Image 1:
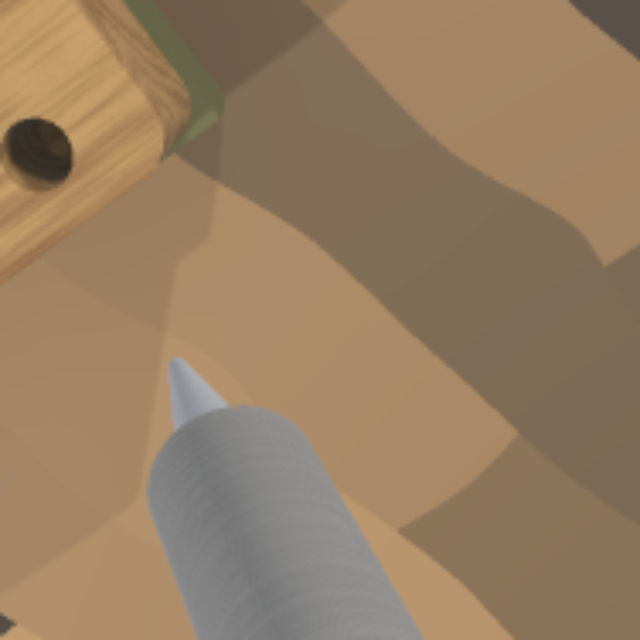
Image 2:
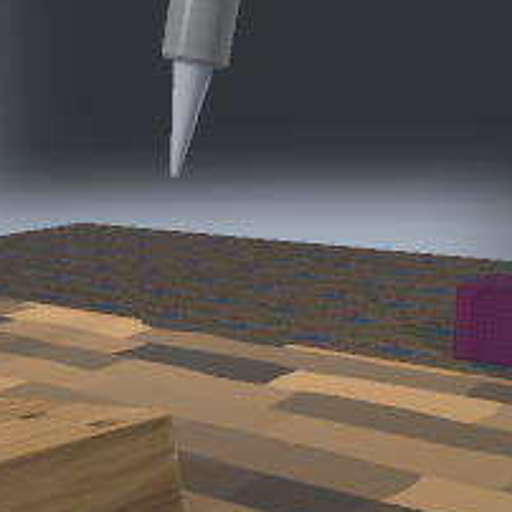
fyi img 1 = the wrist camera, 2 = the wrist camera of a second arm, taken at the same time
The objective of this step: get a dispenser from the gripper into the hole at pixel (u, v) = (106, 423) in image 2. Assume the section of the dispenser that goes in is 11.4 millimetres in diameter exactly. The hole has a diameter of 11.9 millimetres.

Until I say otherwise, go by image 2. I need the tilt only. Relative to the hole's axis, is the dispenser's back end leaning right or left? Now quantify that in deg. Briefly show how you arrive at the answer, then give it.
Leading end at (174, 176)
30 mm back along its center line: (193, 68)
If it were straight, that would be at (159, 68)
The difference has a component of 32.1 px right
At about 3.55 px/mm, that's 32.1 / 3.55 = 9.0 mm
Its back end leans asin(9.0 / 30) = 17° that way, so its leading end points left
Final answer: Right, 17 degrees
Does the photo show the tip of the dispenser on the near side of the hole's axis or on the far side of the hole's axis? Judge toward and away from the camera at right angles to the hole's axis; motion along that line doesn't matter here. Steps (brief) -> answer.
Image 2: leading end at (174, 176), hole at (106, 423)
Image 1: leading end at (176, 366), hole at (36, 155)
Let g be the gap along the axis, d the offset away from image 2's camera, and s the offset to the right in image 2
s ≈ 30.9 mm
In image 2 it looks 67.1 mm out along the axis: 0.98 g + 0.18 d - 0.01 s = 67.1
In image 1 it looks 30.1 mm across the axis (down is positive): -0.79 d + 0.62 s = 30.1
Solving: g = 71.3 mm, d = -13.9 mm
Final answer: Near side
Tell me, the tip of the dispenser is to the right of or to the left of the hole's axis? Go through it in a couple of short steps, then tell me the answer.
Leading end at (174, 176), hole at (106, 423)
Gap along the axis ≈ 71.0 mm
Pushed straight in, it lands at (207, 416)
Its miss has a component of 101.0 px right
Scale that way ≈ 3.27 px/mm
Offset = 101.0 / 3.27 = 30.9 mm
Final answer: Right
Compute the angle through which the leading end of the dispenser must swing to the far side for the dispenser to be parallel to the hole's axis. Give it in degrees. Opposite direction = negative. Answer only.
-8
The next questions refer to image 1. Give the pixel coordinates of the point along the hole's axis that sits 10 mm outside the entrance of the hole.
(23, 165)
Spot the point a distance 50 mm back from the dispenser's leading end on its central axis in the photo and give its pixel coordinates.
(272, 566)
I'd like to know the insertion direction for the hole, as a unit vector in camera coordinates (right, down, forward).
[0.02, -0.34, 0.94]
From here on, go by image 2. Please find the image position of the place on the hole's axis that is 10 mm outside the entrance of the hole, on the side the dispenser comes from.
(101, 391)
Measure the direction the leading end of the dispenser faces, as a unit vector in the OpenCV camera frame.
[-0.18, 0.94, 0.28]
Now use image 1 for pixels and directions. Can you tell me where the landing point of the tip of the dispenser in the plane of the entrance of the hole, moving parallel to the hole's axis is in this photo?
(230, 244)
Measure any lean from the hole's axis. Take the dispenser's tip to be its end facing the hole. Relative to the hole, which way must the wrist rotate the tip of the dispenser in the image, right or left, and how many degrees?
Right, 17 degrees
